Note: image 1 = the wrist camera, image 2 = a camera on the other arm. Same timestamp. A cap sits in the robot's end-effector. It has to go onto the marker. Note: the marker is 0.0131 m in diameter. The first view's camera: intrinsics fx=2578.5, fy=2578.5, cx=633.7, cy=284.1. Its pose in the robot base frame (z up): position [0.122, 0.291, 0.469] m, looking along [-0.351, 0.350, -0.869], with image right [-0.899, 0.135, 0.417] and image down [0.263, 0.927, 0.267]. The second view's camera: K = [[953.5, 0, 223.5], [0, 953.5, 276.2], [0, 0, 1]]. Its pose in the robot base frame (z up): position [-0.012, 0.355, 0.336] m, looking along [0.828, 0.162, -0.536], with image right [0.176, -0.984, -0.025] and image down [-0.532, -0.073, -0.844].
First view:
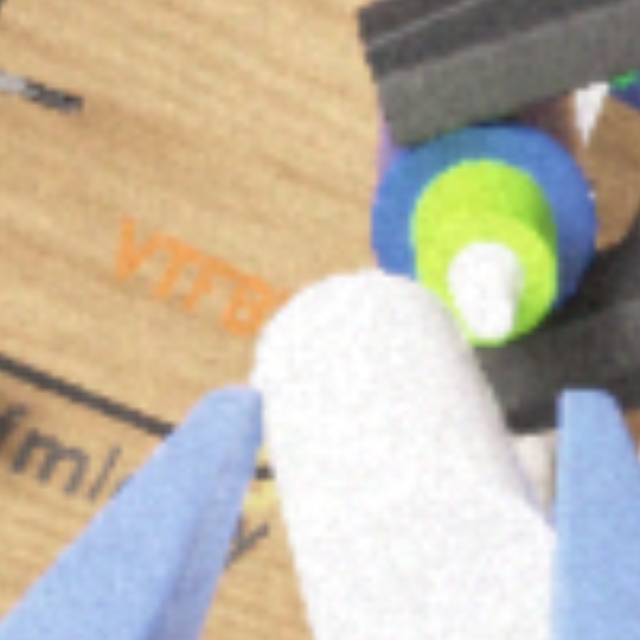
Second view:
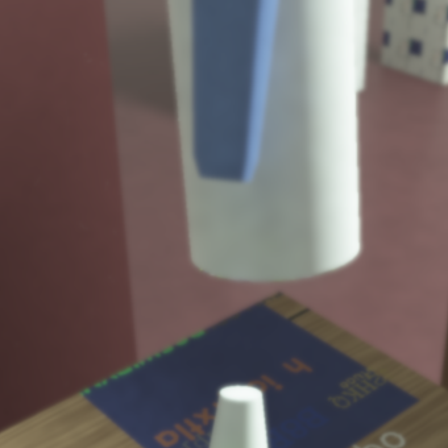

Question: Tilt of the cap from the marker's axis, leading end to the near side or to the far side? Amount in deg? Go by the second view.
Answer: far side, 8°

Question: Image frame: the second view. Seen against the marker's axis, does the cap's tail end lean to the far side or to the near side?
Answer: near side

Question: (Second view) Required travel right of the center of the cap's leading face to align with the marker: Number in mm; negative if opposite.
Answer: -3

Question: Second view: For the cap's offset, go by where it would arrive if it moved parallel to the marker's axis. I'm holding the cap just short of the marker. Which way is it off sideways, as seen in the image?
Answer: Right.

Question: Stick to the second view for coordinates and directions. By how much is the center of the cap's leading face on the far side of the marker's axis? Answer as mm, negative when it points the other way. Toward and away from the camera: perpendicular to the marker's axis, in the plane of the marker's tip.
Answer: 10

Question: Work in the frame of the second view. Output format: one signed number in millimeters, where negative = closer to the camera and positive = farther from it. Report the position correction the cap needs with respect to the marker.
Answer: -10

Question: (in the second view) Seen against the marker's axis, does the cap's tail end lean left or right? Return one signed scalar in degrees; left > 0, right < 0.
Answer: 6

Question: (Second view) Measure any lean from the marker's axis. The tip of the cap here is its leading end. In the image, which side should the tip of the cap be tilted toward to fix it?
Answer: Left
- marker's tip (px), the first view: [489, 315]
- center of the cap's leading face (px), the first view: [362, 371]
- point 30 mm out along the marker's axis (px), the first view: [497, 462]
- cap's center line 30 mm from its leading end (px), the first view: [426, 557]
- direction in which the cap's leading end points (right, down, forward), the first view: [-0.24, -0.39, 0.89]
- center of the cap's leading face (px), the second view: [274, 253]
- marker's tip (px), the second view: [240, 393]
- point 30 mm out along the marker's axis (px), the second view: [255, 72]
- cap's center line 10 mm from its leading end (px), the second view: [269, 158]
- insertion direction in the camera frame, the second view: [-0.04, 0.98, 0.21]
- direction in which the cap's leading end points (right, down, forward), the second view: [0.07, 0.94, 0.34]
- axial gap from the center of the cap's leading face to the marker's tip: 12 mm
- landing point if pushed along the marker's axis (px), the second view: [269, 363]
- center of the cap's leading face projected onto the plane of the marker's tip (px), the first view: [366, 318]
